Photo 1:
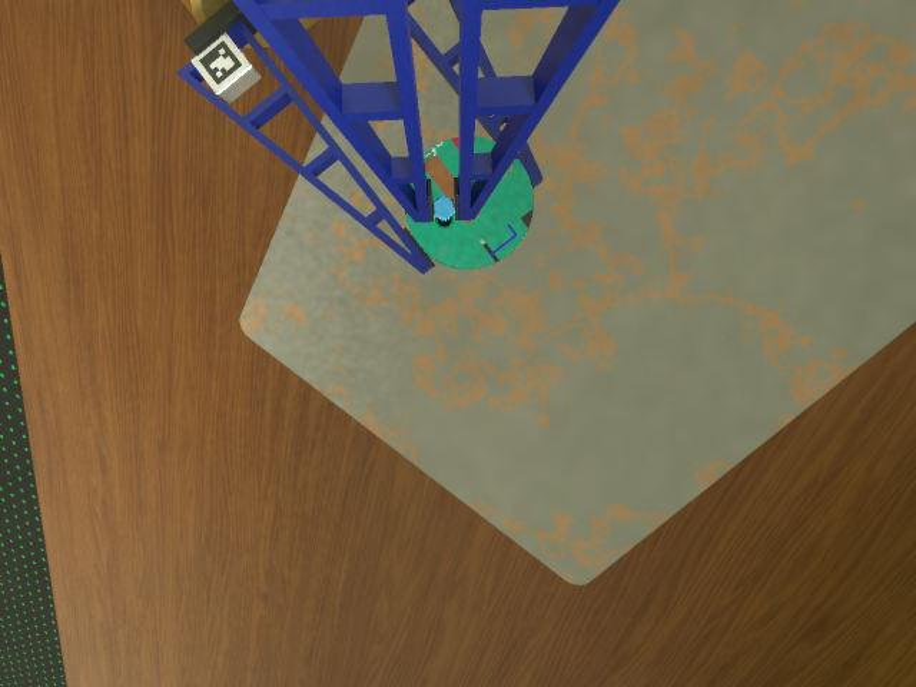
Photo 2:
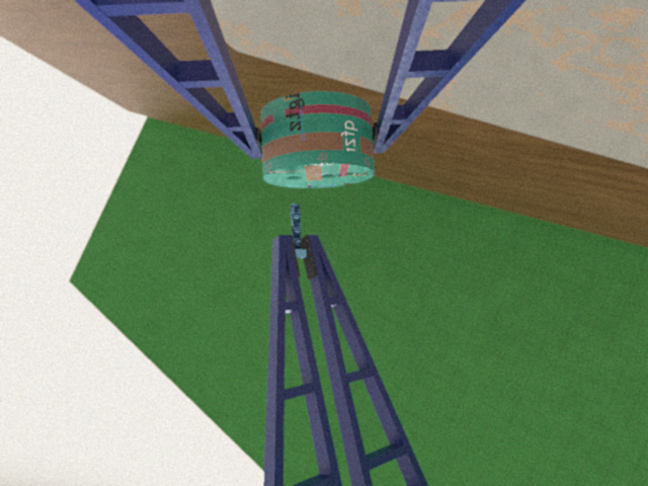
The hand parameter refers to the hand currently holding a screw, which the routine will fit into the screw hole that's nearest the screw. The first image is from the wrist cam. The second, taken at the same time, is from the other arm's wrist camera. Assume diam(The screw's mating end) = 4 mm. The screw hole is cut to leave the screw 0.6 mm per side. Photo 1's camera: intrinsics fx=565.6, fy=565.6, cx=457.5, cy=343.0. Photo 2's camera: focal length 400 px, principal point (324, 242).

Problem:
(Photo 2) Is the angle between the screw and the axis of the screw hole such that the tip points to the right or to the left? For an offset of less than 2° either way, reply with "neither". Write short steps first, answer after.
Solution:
Tip at (295, 204)
20 mm back along its center line: (297, 254)
If it were straight, that would be at (297, 254)
The difference has a component of 0.0 px to the right
At about 2.49 px/mm, that's 0.0 / 2.49 = 0.0 mm
Its tail end leans asin(0.0 / 20) = 0° that way
So: neither
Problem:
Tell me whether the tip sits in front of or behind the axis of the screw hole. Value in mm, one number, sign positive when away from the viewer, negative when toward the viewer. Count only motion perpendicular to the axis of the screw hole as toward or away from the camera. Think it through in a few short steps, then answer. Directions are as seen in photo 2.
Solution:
Tip at (295, 204), screw hole at (294, 178)
Gap along the axis ≈ 10.9 mm
Pushed straight in, it lands at (294, 178)
Its miss has a component of 0.0 px toward the viewer
Scale that way ≈ 0.52 px/mm
Offset = 0.0 / 0.52 = 0.0 mm
So: 0.0
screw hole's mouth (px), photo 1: (444, 219)
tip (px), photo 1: (444, 215)
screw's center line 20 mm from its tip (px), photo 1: (443, 207)
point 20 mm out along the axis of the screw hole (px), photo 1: (444, 212)
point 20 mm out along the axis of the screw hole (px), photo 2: (296, 227)
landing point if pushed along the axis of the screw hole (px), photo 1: (444, 219)
